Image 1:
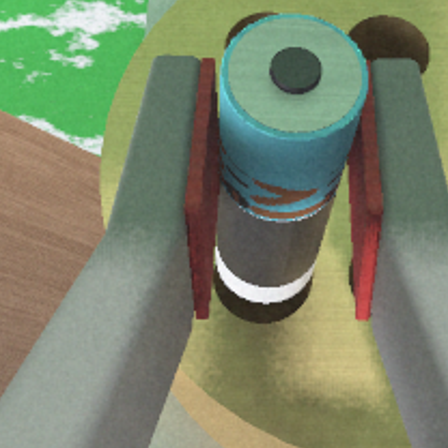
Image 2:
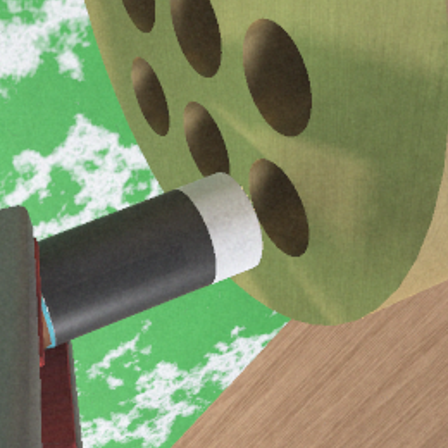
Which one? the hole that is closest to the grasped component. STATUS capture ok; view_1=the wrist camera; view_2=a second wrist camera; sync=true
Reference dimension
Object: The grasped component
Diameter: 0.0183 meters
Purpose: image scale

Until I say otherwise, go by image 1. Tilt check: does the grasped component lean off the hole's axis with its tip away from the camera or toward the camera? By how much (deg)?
0 deg
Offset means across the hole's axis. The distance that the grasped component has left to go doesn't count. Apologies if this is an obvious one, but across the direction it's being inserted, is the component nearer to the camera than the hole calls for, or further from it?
further
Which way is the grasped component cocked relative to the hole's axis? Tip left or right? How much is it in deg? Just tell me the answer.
Left, 3 deg
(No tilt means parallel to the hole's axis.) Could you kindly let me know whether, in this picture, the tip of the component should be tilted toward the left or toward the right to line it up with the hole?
The tip should be tilted toward the right.
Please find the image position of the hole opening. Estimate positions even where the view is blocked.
[263, 274]
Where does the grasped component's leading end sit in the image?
[265, 255]
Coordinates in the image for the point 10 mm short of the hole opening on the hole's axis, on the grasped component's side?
[263, 256]
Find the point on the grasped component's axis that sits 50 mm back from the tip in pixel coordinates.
[286, 129]
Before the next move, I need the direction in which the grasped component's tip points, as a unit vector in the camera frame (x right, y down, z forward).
[-0.10, 0.47, 0.88]
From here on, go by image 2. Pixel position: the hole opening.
[277, 208]
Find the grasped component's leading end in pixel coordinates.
[235, 220]
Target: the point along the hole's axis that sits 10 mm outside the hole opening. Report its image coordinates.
[227, 229]
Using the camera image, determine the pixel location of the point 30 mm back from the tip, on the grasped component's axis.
[83, 279]
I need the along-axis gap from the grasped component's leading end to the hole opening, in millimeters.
7.7 mm
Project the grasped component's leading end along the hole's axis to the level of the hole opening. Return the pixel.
[273, 203]
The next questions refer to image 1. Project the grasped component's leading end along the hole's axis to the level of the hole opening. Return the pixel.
[265, 269]
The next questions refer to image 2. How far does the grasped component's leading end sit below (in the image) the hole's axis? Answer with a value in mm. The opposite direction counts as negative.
-1.0
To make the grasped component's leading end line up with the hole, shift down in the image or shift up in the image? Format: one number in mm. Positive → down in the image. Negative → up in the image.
1.0
